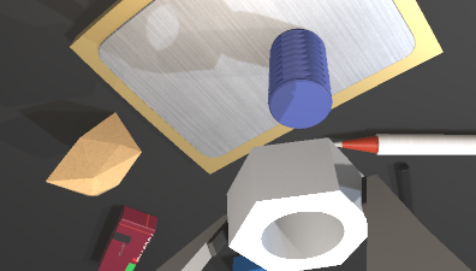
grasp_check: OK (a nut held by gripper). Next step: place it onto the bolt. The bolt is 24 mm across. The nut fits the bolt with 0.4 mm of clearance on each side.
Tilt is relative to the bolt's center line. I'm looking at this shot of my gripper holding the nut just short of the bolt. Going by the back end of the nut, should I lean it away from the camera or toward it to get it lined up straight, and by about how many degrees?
Toward the camera, 2°
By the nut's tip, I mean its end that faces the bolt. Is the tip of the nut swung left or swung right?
It's swung left.
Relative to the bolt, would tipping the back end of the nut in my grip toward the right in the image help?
No
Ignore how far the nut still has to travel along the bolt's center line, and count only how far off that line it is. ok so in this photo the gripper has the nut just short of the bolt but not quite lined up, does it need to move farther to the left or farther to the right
farther to the right
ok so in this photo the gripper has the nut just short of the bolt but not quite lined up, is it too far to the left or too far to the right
too far to the left
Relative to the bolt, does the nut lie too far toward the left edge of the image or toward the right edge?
It lies too far toward the left edge.
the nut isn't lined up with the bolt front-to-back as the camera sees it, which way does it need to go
forward, toward the camera
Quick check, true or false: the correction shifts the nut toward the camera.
True
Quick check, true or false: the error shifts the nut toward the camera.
False
